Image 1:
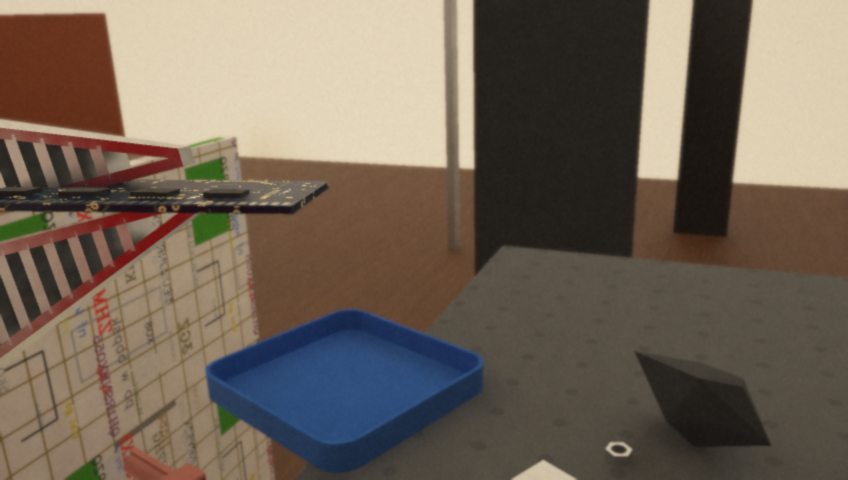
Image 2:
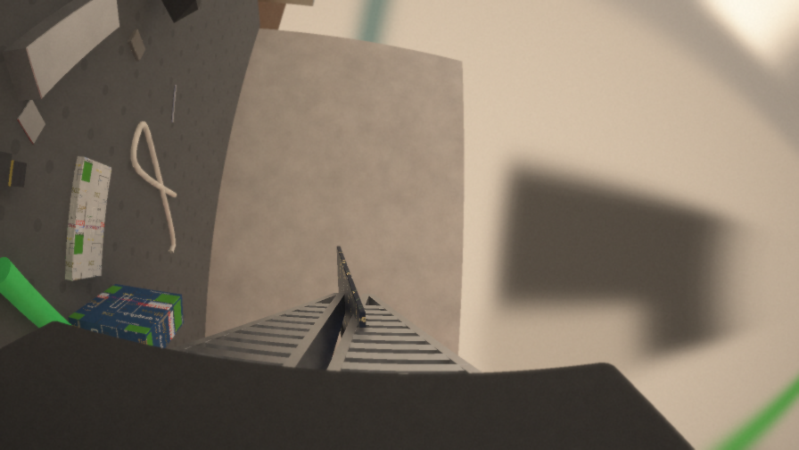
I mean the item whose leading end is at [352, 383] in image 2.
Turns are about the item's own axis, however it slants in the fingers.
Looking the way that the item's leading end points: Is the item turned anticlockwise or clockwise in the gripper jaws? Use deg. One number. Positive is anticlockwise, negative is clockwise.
+15
